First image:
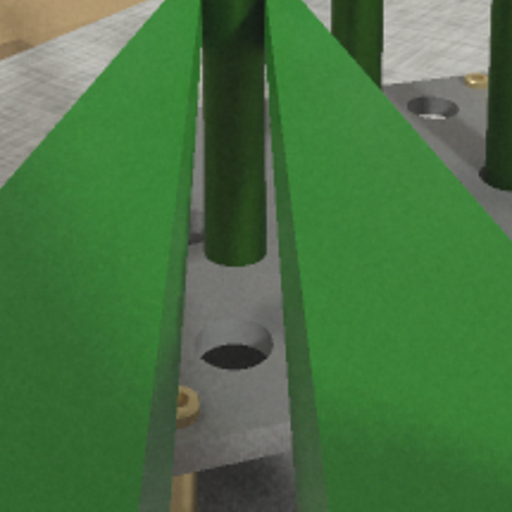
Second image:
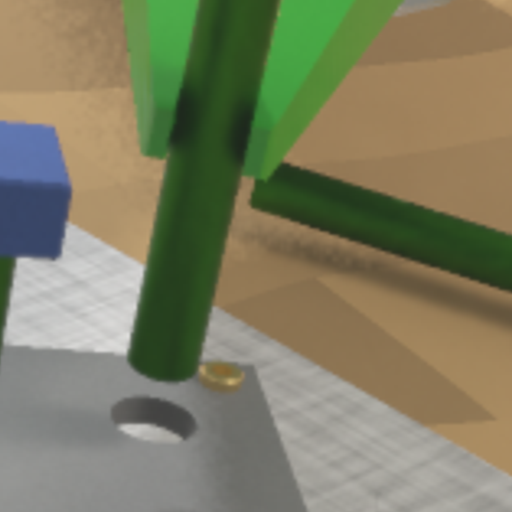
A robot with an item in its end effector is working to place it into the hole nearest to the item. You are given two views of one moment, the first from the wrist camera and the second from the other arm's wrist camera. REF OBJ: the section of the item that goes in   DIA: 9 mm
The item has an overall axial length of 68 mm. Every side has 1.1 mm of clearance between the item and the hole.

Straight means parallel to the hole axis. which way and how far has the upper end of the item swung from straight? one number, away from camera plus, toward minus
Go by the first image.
+6.2°
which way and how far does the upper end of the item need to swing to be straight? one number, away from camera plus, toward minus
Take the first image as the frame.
-6.2°
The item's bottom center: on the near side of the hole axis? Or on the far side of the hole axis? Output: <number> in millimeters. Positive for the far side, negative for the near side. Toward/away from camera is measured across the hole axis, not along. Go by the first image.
4.7
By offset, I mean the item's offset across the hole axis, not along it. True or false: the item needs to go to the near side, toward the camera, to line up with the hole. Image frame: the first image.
True
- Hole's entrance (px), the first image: (233, 343)
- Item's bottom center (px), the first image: (235, 251)
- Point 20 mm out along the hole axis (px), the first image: (233, 210)
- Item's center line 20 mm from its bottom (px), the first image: (234, 114)
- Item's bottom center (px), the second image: (162, 361)
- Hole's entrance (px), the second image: (153, 419)
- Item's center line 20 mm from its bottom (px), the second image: (191, 225)
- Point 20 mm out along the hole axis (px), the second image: (182, 280)
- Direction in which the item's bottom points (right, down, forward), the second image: [-0.10, 0.81, 0.58]
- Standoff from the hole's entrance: 11.0 mm
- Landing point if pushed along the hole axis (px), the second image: (147, 436)
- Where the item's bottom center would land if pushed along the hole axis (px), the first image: (235, 322)
